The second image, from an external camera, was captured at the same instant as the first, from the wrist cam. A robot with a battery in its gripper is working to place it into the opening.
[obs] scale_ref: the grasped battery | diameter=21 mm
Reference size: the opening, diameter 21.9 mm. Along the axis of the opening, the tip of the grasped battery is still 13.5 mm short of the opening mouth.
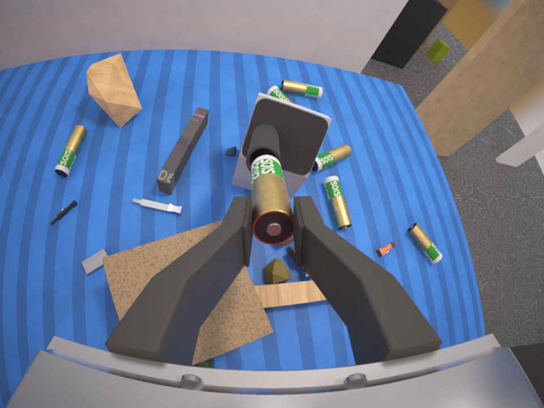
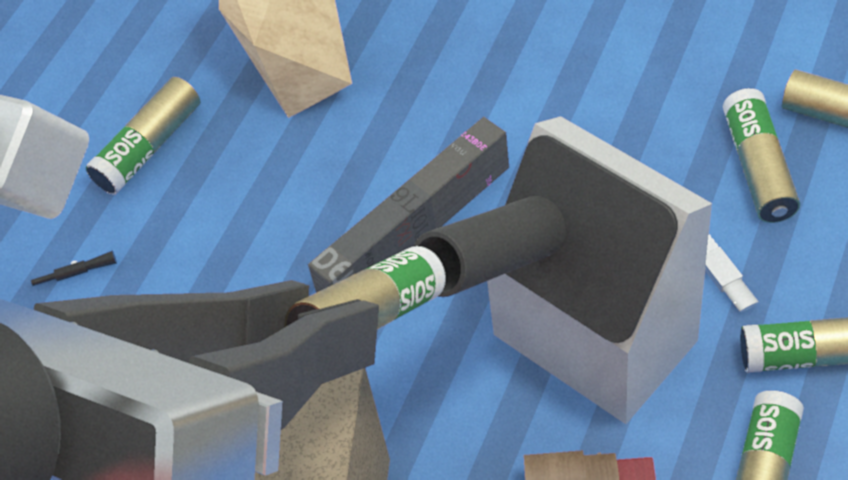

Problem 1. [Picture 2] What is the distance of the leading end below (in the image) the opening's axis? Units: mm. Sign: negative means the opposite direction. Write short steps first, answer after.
Leading end at (421, 273), opening at (437, 264)
Gap along the axis ≈ 13.5 mm
Pushed straight in, it lands at (442, 265)
Its miss has a component of 2.9 px down in the image
Scale that way ≈ 2.62 px/mm
Offset = 2.9 / 2.62 = 1.1 mm
Answer: +1.1
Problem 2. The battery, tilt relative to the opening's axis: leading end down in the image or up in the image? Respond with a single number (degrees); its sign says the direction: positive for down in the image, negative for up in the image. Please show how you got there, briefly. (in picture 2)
Leading end at (421, 273)
30 mm back along its center line: (376, 296)
If it were straight, that would be at (371, 292)
The difference has a component of 5.7 px down in the image
At about 2.8 px/mm, that's 5.7 / 2.8 = 2.0 mm
Its tail end leans asin(2.0 / 30) = 4° that way, so its leading end points up in the image
Answer: -4
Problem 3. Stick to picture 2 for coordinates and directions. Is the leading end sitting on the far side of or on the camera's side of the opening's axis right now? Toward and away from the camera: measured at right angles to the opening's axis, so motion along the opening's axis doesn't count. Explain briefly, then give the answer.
Picture 2: leading end at (421, 273), opening at (437, 264)
Picture 1: leading end at (266, 168), opening at (263, 162)
Let g be the gap along the axis, d the offset away from picture 2's camera, and s the offset downward in picture 2
s ≈ 1.1 mm
In picture 2 it looks 6.8 mm out along the axis: 0.63 g + 0.78 d = 6.8
In picture 1 it looks 2.4 mm across the axis (right is positive): -0.83 d + 0.56 s = 2.4
Solving: g = 13.5 mm, d = -2.1 mm
Answer: camera's side
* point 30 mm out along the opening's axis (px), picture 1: (261, 178)
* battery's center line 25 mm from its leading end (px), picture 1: (268, 185)
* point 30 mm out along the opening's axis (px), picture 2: (389, 282)
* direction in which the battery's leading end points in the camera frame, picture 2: [0.53, -0.26, 0.81]
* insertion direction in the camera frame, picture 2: [0.59, -0.21, 0.78]
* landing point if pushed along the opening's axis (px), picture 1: (266, 161)
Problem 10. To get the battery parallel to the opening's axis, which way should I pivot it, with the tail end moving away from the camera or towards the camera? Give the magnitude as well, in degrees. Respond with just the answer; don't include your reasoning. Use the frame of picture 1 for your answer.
2° towards
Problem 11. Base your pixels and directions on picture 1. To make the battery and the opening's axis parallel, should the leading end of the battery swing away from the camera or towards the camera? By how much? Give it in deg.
2° away
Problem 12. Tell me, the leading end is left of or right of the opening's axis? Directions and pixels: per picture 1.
right
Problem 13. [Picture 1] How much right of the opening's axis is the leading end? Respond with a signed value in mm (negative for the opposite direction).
+2.4
